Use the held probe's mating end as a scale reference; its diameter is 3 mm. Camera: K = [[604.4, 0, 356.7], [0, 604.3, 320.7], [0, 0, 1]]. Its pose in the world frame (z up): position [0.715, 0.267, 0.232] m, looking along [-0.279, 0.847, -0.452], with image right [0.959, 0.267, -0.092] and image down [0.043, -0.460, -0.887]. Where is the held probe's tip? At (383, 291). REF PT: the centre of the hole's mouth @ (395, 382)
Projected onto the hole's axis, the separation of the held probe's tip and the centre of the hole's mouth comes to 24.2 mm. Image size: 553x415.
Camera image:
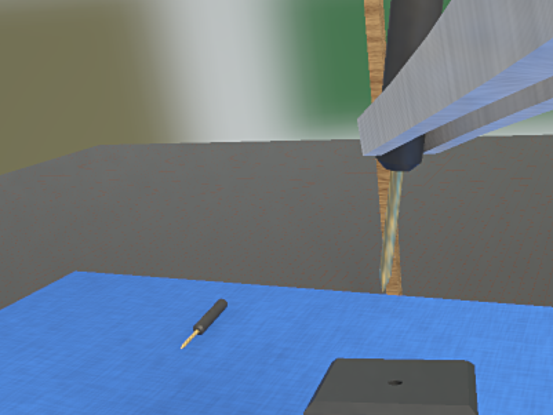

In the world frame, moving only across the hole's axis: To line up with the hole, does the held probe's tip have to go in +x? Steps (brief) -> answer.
Move right ≈ 2.4 mm, along [0.97, 0.23, -0.04]
Move away from the camera ≈ 0.7 mm, along [-0.24, 0.95, -0.18]
x: 2.4 × 0.97 + 0.7 × -0.24 = 2.2 mm
=> yes
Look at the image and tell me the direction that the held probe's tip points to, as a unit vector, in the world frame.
[-0.17, -0.04, -0.98]
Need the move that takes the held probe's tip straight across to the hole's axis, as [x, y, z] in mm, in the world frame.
[2.2, 1.2, -0.2]
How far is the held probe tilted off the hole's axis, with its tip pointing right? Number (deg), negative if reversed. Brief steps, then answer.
Tip at (383, 291)
50 mm back along its center line: (408, 71)
If it were straight, that would be at (376, 71)
The difference has a component of 31.3 px right
At about 4.71 px/mm, that's 31.3 / 4.71 = 6.6 mm
Its tail end leans asin(6.6 / 50) = 8° that way, so its tip points left
=> -8
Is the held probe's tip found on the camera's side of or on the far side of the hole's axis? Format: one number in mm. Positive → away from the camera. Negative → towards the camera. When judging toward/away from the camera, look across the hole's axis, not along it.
-0.7
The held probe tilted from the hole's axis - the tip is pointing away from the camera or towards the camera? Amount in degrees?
away, 11°
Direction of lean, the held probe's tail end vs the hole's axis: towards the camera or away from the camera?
towards
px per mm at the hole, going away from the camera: 1.5
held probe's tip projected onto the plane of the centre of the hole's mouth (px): (385, 383)
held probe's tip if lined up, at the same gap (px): (392, 290)
